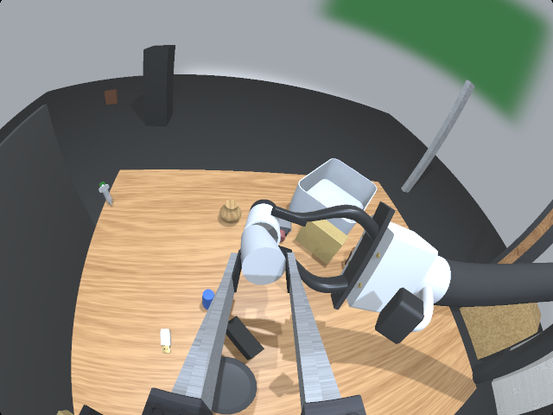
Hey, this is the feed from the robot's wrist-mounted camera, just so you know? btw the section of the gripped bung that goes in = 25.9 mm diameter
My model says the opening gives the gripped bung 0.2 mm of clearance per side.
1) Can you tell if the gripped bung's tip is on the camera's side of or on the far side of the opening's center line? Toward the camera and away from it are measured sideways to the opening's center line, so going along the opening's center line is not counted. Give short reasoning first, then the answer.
Tip at (254, 237), opening at (261, 237)
Gap along the axis ≈ 4.6 mm
Pushed straight in, it lands at (255, 235)
Its miss has a component of 1.9 px towards the camera
Scale that way ≈ 1.13 px/mm
Offset = 1.9 / 1.13 = 1.7 mm
Final answer: Camera's side

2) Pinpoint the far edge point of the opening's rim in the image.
(259, 251)

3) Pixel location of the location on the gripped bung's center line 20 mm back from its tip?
(259, 250)

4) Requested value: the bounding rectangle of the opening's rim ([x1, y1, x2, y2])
[245, 222, 278, 252]

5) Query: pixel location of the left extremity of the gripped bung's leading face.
(241, 236)

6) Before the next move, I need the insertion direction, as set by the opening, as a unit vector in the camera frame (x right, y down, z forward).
[-0.02, -0.31, 0.95]

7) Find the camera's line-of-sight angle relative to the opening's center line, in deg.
26

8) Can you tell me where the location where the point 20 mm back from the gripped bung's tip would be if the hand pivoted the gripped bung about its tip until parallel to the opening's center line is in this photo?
(252, 250)
